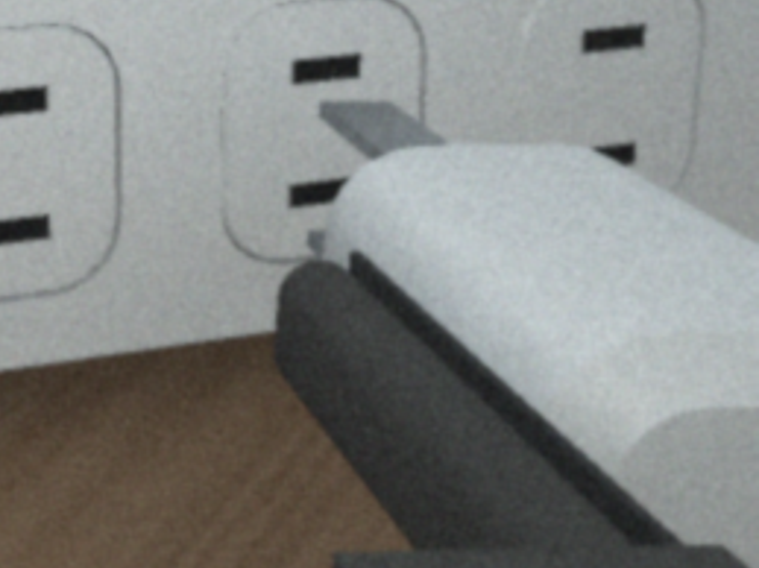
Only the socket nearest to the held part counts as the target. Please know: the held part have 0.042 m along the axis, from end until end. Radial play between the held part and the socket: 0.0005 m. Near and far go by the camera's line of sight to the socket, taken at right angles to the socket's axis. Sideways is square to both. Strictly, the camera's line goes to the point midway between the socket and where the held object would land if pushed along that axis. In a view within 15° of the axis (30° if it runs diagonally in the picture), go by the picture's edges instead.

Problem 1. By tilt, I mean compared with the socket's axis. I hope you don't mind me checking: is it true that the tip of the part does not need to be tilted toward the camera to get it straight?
No
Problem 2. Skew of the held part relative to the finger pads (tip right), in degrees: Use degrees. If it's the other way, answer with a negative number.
1
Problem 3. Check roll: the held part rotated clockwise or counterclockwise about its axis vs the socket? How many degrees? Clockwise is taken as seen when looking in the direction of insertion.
Clockwise, 2°
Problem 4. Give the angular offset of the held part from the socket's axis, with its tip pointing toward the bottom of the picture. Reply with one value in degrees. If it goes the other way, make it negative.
-7
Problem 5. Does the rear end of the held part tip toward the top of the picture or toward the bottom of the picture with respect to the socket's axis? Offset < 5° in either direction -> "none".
Down
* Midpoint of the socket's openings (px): (324, 131)
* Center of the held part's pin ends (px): (345, 171)
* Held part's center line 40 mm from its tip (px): (737, 524)
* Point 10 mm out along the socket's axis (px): (398, 173)
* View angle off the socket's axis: 41°
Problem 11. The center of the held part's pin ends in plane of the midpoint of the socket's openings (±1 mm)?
No
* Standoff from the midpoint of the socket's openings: 6 mm
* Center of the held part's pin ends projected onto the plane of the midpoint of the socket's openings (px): (305, 147)
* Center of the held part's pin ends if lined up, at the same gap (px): (365, 154)
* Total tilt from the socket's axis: 9°
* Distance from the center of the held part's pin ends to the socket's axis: 2 mm
